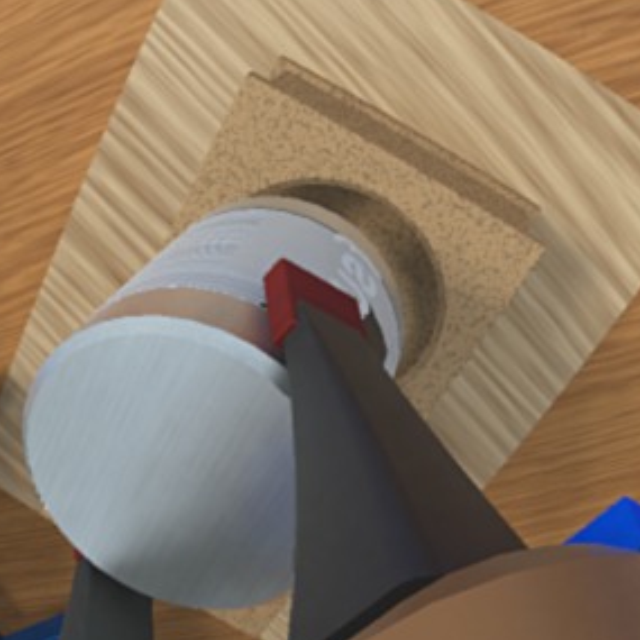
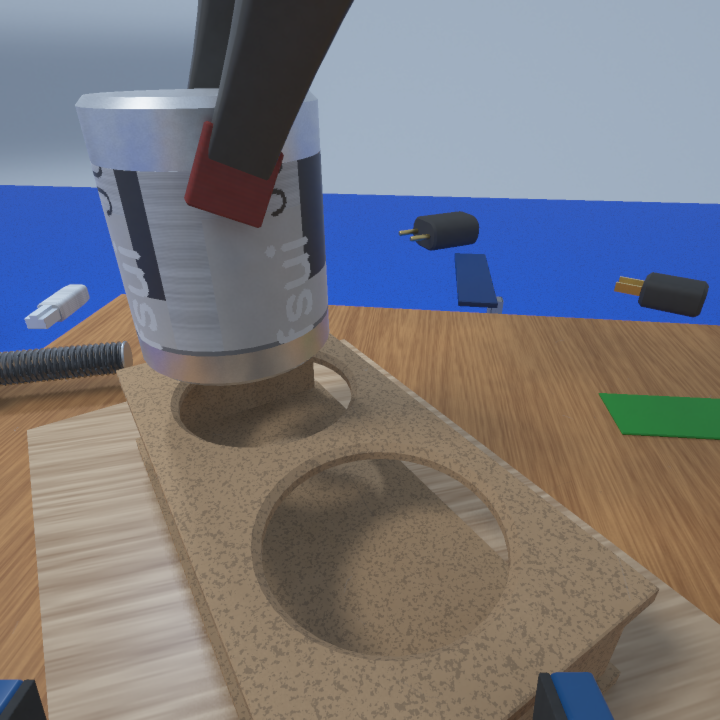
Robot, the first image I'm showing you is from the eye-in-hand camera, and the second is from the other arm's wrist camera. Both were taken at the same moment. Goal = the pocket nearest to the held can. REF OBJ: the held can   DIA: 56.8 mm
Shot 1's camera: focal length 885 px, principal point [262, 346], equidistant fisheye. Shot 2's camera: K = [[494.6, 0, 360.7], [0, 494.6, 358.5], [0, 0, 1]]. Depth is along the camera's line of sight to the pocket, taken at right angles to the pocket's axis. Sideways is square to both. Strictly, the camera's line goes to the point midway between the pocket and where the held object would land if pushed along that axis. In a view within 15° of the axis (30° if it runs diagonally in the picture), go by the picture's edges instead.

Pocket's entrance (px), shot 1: [320, 299]
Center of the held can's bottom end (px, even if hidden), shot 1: [280, 315]
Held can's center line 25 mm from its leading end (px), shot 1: [249, 364]
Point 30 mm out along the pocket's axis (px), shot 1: [293, 352]
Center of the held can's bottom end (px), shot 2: [239, 339]
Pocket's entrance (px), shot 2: [266, 388]
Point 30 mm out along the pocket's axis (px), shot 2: [257, 307]
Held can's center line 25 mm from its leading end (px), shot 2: [227, 263]
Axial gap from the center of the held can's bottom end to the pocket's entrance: 20.1 mm
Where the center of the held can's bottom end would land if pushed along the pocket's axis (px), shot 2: [246, 392]
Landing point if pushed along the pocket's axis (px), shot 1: [299, 283]
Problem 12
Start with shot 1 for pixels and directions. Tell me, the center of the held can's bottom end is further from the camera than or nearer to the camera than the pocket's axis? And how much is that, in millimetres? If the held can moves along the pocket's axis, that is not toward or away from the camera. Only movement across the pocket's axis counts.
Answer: 1.2 mm nearer
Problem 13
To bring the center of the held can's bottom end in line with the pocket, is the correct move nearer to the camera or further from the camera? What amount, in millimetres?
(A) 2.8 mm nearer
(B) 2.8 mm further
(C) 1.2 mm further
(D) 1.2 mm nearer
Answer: C
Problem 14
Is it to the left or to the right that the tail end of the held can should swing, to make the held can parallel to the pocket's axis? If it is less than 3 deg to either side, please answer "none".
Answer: none
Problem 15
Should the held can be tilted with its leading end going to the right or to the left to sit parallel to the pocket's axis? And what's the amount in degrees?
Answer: 1 deg left
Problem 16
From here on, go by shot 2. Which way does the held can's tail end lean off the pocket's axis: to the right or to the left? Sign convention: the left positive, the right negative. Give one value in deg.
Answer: 1
